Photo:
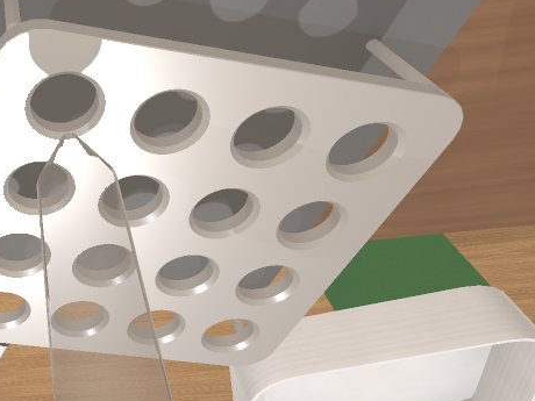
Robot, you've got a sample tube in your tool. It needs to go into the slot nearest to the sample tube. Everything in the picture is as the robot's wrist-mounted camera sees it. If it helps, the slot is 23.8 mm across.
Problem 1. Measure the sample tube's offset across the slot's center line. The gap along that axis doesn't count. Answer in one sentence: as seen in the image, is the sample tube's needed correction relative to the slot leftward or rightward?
Its needed correction is rightward.
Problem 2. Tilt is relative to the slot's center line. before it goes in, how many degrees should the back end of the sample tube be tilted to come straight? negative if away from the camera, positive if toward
+3°
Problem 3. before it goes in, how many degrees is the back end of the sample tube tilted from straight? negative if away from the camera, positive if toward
-3°
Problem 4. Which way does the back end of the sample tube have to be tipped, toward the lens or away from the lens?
Toward the lens
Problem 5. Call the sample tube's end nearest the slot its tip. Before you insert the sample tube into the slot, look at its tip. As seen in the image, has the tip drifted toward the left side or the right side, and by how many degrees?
The right side, 2 degrees
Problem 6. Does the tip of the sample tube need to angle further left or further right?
Further left
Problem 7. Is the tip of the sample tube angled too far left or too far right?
Too far right
